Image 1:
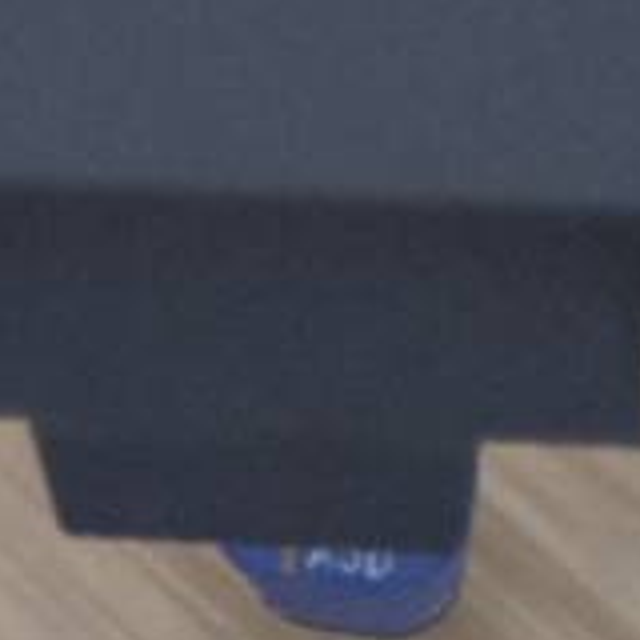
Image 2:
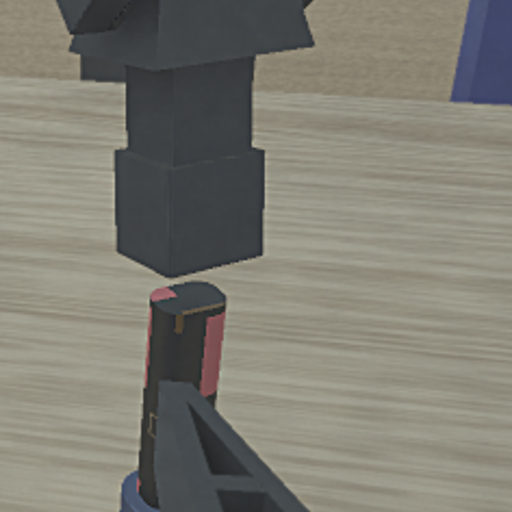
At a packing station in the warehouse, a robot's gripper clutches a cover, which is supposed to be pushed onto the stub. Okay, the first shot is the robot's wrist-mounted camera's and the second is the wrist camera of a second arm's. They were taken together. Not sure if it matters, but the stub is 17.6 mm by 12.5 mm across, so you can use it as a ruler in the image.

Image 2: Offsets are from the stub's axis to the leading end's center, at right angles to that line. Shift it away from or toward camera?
Away
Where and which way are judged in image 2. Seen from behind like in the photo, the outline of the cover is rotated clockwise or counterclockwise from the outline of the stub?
counterclockwise
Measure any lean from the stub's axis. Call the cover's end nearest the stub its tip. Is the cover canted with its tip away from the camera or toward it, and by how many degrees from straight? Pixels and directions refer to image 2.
Tip toward the camera, 8.6°
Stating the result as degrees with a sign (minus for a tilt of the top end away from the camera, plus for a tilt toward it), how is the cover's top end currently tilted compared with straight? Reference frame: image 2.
-8.6°
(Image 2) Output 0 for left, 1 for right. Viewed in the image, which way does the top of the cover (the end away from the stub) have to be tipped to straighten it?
1
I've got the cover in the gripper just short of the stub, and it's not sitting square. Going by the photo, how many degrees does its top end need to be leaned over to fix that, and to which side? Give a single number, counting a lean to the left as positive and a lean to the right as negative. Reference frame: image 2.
-4.6°
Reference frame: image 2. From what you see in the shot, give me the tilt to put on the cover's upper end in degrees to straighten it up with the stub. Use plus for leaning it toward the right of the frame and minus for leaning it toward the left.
4.6°
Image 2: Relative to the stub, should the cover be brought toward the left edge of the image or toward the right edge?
It should be brought toward the right edge.
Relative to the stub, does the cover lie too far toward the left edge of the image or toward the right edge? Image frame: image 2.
It lies too far toward the left edge.
